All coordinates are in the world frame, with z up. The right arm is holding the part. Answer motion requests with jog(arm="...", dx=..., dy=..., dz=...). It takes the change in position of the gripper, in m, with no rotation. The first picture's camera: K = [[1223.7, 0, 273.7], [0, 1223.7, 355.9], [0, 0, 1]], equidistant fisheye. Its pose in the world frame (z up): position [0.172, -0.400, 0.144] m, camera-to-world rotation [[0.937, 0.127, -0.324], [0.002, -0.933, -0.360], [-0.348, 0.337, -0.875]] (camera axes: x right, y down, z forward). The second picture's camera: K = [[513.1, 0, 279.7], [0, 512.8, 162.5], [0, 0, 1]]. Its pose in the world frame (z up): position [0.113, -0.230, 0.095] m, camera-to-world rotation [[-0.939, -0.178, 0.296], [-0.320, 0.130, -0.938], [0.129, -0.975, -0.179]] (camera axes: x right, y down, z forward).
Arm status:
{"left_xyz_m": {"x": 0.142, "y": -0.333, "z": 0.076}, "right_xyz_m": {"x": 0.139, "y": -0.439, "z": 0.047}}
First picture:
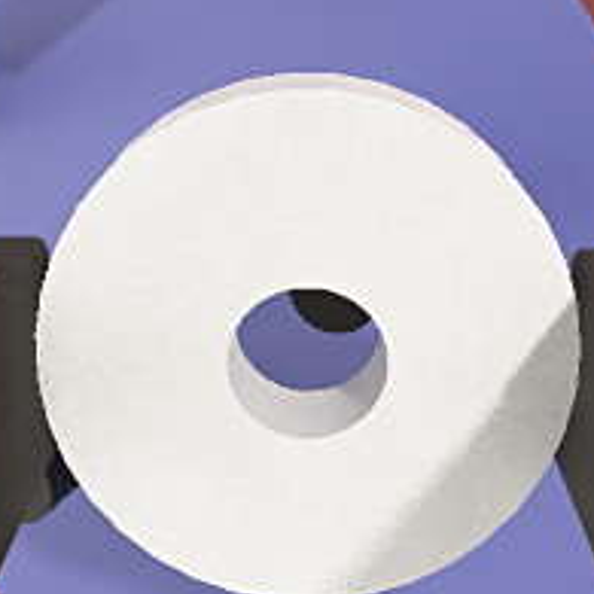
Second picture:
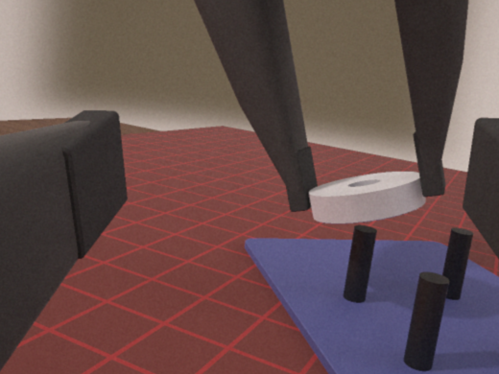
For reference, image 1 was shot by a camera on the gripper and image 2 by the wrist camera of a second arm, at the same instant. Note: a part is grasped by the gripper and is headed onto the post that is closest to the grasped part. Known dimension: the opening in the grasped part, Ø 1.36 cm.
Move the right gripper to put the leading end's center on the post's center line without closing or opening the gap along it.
jog(arm="right", dx=0.000, dy=0.001, dz=0.000)
